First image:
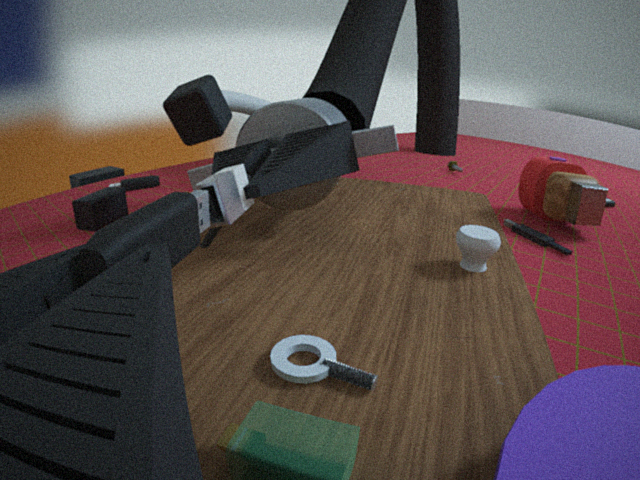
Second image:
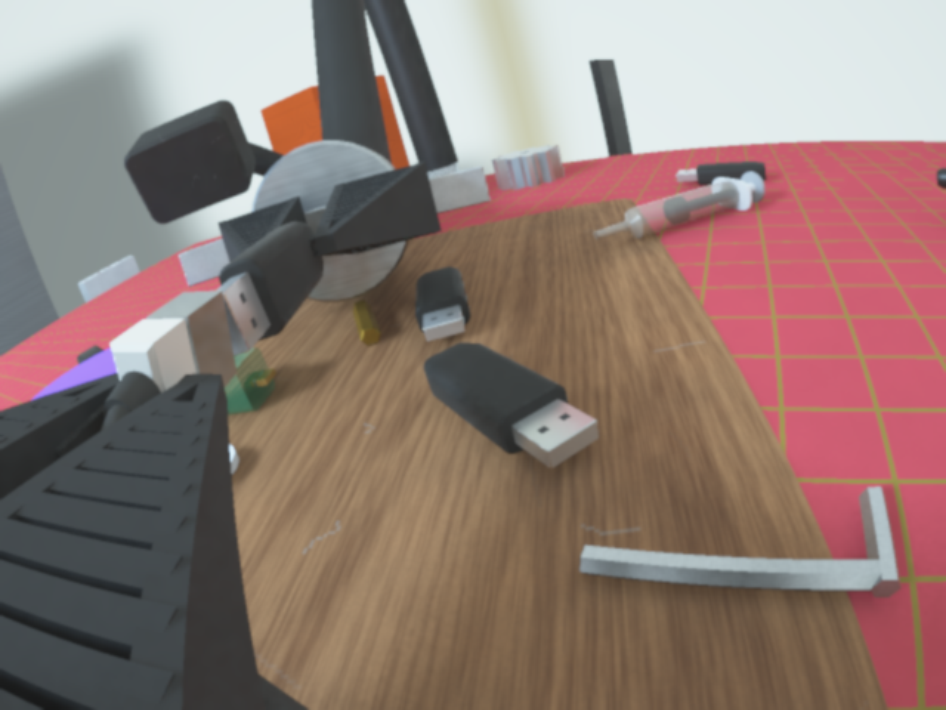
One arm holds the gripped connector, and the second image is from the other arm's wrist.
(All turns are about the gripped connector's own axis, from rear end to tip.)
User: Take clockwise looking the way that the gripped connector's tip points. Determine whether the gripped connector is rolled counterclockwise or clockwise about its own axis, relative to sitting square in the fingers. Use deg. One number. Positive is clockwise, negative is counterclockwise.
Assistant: 3.8

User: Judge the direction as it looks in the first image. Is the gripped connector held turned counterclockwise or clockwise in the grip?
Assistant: Clockwise

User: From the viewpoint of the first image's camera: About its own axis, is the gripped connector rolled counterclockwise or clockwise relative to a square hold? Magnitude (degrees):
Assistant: Clockwise, 3.8 deg
